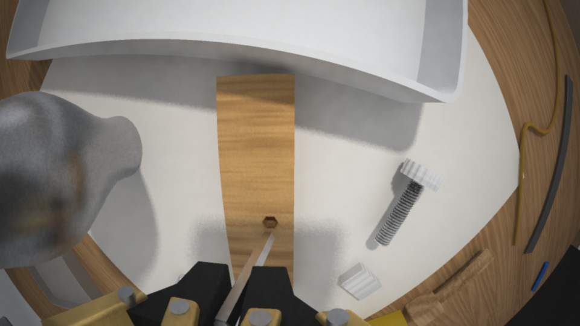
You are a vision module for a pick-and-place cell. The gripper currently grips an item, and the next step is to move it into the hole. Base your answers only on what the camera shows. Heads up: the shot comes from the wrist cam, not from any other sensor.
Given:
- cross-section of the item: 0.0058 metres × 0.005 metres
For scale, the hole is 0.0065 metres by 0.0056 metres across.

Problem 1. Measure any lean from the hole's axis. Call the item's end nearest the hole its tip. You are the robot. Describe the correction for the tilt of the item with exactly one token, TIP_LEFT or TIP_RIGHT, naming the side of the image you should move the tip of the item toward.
TIP_LEFT
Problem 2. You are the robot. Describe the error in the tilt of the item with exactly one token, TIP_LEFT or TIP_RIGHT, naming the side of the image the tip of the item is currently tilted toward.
TIP_RIGHT
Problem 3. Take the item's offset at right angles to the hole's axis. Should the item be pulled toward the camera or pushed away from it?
pulled
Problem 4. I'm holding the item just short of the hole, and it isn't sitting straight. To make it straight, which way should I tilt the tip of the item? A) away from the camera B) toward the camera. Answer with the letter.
B
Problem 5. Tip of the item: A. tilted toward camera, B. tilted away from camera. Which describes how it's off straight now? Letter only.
B
